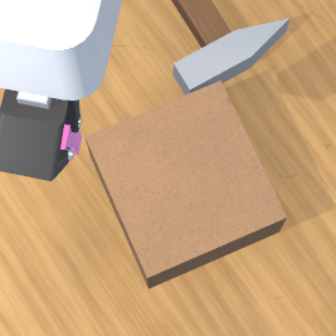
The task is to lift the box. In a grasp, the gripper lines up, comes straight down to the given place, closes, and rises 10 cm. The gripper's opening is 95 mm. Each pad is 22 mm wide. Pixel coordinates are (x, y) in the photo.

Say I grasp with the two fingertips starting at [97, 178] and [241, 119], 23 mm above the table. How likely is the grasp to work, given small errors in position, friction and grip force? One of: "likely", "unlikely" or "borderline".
likely
